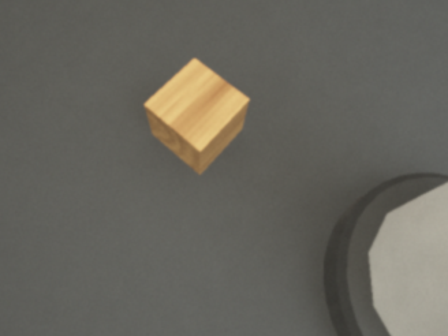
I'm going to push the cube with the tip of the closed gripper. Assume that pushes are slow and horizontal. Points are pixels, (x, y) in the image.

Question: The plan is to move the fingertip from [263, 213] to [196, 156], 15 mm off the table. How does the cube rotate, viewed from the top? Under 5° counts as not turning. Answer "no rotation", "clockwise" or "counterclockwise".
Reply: clockwise
